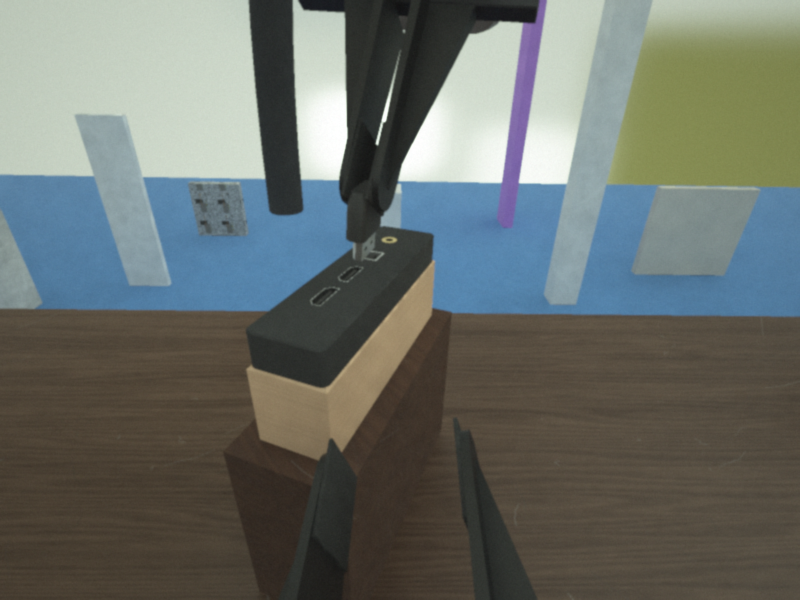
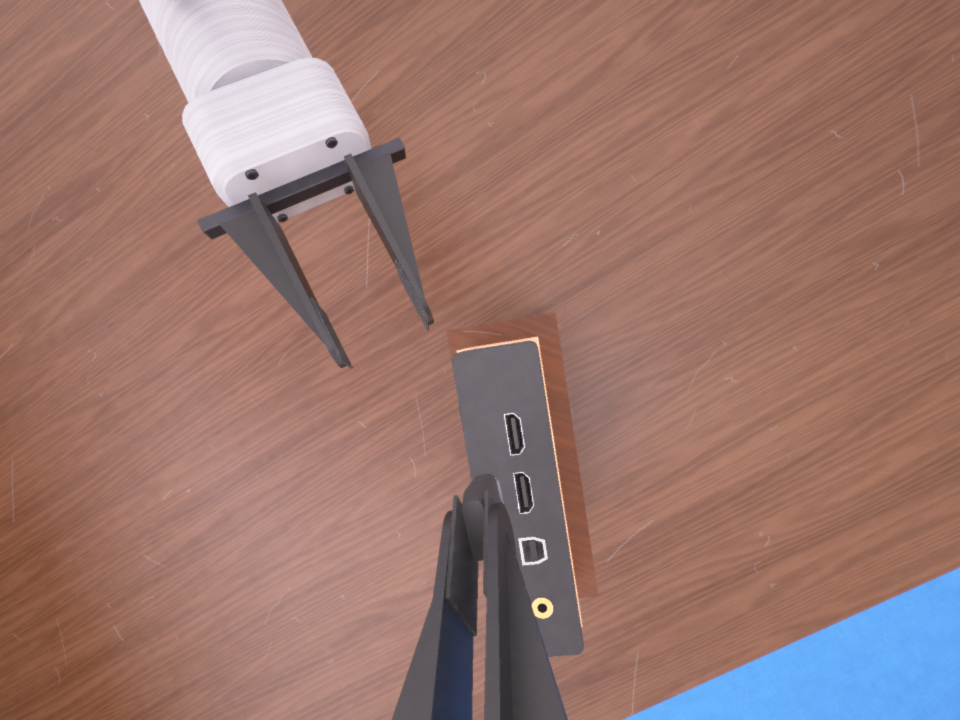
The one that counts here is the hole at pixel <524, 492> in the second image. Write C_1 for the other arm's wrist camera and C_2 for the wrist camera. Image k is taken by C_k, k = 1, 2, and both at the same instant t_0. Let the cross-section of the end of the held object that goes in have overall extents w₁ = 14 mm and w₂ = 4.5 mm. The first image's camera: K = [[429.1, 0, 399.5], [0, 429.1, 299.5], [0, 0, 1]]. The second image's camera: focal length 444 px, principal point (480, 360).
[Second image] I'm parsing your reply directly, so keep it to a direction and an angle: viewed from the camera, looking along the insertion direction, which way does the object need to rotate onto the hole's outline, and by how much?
clockwise 4°
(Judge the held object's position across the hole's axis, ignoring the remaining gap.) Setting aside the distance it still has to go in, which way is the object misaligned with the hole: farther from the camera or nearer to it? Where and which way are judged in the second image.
Nearer
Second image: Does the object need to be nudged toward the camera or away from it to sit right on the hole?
Away from it
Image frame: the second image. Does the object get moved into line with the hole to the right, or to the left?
right
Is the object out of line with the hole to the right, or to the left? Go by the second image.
left
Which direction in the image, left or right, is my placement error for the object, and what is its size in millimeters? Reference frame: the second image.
Left, 9.4 mm
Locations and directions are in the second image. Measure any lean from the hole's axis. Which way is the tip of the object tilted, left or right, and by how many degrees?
Right, 6 degrees
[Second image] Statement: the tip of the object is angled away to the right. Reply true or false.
true
